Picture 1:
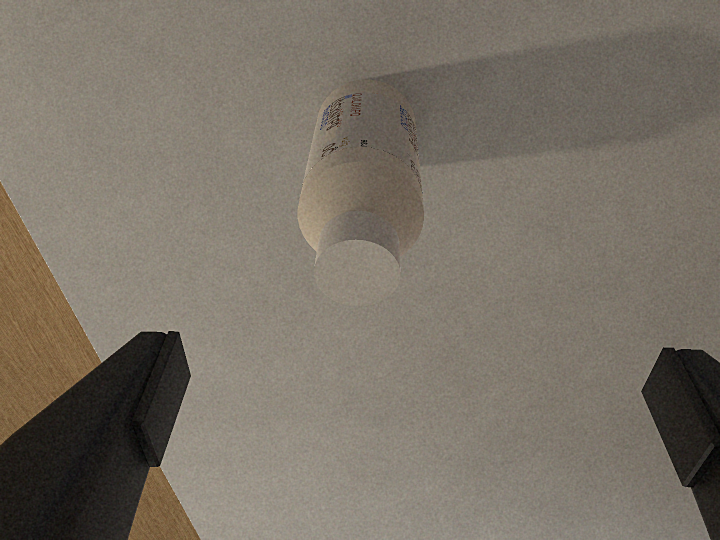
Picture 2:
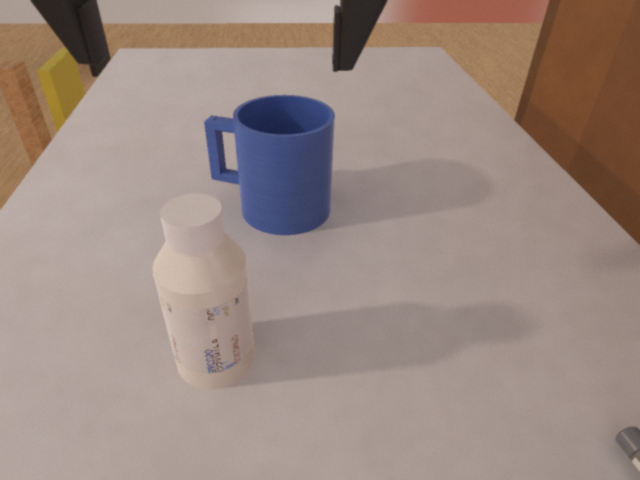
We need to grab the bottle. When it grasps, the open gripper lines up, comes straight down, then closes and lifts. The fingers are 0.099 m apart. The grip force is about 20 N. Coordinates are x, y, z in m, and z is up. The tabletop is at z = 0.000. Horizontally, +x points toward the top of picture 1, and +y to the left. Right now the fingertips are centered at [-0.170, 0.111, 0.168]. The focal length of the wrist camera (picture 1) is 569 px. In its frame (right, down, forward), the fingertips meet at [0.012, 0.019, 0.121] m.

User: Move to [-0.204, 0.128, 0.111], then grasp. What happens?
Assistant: The fingers miss it, and close on air.

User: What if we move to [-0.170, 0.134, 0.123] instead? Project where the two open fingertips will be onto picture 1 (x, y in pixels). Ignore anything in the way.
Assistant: [150, 231] and [509, 241]

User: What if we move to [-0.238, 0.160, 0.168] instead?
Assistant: [66, 507] and [404, 521]

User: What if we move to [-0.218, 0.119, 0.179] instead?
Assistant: [178, 515] and [573, 531]
